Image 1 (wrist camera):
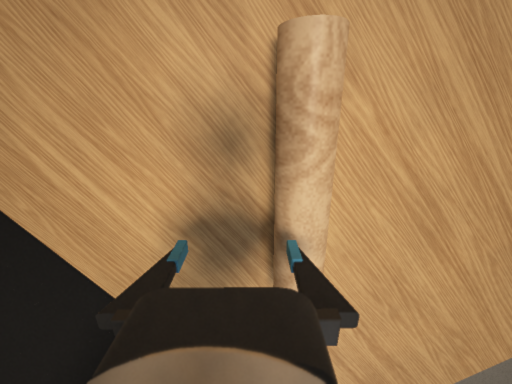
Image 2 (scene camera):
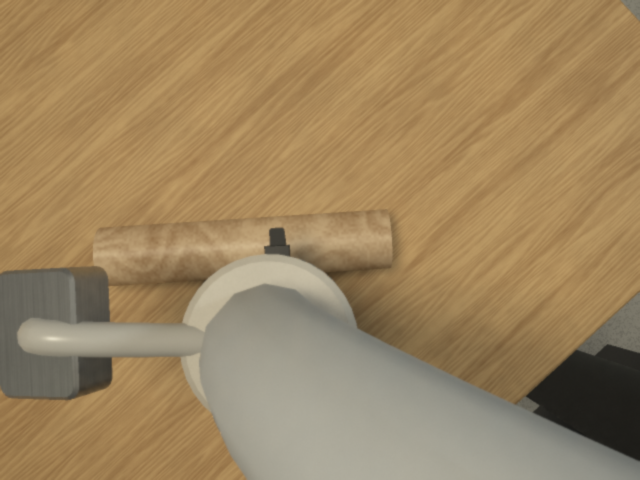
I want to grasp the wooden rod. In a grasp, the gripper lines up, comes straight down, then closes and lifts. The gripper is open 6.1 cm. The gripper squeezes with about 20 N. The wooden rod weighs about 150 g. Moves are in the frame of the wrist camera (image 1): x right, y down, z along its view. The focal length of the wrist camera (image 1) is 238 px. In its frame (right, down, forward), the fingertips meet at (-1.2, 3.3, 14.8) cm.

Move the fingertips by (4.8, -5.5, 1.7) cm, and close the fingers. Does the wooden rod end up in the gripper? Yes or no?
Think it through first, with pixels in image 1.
Open fingertips: (265, 160) and (352, 160)
Their height above the table: 1.8 cm
Way in: clear.
The fingers overlap it by 2.2 cm from their tips.
Width at the pads: 3.9 cm
Once gripped, the pads press on it head-on.
Weight: about 150 g
Center of mass: (303, 187), 1.9 cm horizontally from the middle of where it's gripped
The pads can hold that.
Answer: Yes

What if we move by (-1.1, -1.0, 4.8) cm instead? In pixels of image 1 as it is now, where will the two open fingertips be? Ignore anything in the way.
(191, 220) and (265, 220)

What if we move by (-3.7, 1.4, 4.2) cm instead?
(156, 252) and (233, 251)

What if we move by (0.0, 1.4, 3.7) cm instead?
(201, 253) and (280, 253)

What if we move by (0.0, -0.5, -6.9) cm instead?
(127, 279) and (313, 278)
